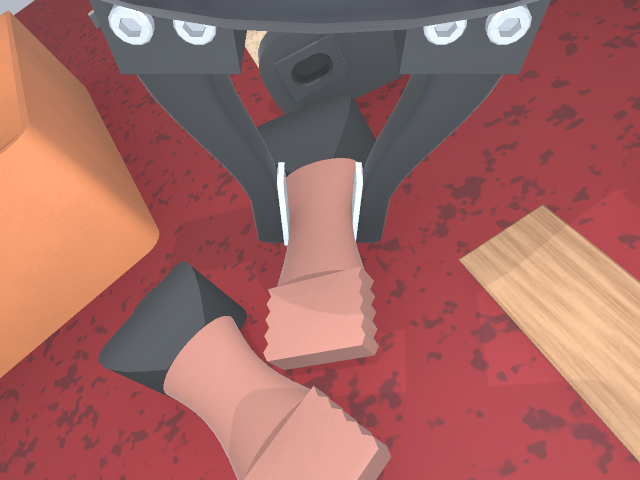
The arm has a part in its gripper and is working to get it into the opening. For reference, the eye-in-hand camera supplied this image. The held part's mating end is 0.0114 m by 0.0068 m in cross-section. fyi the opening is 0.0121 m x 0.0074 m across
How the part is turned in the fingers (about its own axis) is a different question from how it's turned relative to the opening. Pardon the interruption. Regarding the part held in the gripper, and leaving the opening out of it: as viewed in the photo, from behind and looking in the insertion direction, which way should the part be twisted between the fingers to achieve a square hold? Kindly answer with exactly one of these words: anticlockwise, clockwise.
clockwise
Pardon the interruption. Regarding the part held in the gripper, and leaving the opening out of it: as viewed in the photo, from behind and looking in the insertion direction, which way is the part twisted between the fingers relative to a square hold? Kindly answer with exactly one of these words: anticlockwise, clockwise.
anticlockwise
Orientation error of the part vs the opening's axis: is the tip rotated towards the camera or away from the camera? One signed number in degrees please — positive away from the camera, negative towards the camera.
-6
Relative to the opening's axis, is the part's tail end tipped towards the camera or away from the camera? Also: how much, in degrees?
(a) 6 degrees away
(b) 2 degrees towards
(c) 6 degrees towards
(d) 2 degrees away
a
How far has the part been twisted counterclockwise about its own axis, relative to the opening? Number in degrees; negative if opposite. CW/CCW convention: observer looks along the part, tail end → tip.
2
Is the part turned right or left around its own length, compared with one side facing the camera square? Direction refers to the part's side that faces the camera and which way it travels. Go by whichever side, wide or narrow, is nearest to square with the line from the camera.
Left
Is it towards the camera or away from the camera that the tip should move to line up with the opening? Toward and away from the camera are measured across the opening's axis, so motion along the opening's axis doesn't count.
Towards
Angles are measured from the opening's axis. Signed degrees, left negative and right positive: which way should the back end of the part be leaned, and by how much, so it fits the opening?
+9°
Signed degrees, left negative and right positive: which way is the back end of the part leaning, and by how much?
-9°
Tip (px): [319, 107]
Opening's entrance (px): [312, 70]
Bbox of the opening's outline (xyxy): [293, 55, 330, 84]
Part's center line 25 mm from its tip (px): [319, 173]
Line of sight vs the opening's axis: 29 degrees
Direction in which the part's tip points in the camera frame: [0.00, -0.84, 0.55]
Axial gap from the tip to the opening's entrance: 16.5 mm
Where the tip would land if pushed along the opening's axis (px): [313, 77]
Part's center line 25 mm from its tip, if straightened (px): [332, 162]
